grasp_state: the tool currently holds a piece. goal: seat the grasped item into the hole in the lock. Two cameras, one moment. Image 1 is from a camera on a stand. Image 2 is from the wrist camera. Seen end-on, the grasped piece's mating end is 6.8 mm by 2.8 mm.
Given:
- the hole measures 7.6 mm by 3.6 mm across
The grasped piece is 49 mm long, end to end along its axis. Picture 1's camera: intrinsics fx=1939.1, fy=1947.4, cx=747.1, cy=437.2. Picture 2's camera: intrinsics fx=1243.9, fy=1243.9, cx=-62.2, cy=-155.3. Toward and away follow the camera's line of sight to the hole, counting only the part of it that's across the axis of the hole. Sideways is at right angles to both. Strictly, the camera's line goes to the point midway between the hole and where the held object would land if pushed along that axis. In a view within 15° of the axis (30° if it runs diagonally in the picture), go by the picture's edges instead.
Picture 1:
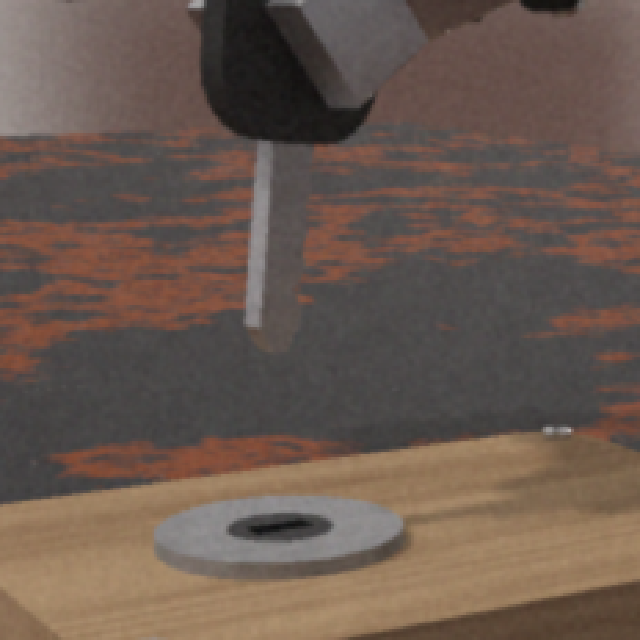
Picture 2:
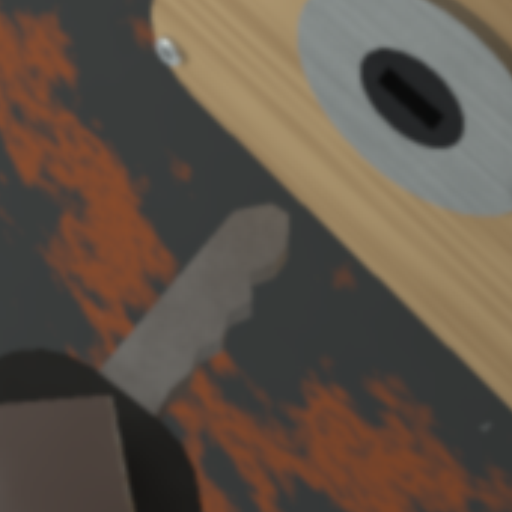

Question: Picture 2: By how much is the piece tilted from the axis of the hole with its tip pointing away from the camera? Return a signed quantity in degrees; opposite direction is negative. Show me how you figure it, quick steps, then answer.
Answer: Tip at (279, 217)
20 mm back along its center line: (159, 364)
If it were straight, that would be at (142, 345)
The difference has a component of 0.2 px toward the camera
At about 3.9 px/mm, that's 0.2 / 3.9 = 0.1 mm
Its back end leans asin(0.1 / 20) = 0° that way
=> 0
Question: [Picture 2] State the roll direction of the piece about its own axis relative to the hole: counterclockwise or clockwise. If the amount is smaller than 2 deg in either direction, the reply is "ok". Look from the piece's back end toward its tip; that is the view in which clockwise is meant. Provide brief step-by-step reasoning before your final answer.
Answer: Across its tip, its midline runs from (270, 211) to (288, 222)
Matched to the hole, that would run from (271, 210) to (288, 224)
So it's rolled about 17° counterclockwise
=> counterclockwise
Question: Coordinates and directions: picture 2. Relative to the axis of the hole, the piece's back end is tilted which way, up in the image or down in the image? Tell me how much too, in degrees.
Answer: 6 deg down
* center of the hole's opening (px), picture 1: (280, 527)
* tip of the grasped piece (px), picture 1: (272, 350)
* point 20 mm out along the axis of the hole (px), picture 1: (275, 367)
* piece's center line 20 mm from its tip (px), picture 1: (284, 183)
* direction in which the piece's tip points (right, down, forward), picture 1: [-0.12, 0.98, 0.17]
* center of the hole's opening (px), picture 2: (410, 98)
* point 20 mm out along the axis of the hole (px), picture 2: (293, 207)
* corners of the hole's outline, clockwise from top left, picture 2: (388, 65), (445, 116), (432, 131), (376, 81)
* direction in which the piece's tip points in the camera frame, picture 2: [0.69, -0.53, 0.49]
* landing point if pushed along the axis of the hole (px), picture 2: (409, 95)
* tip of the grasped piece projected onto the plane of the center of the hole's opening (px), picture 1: (277, 526)
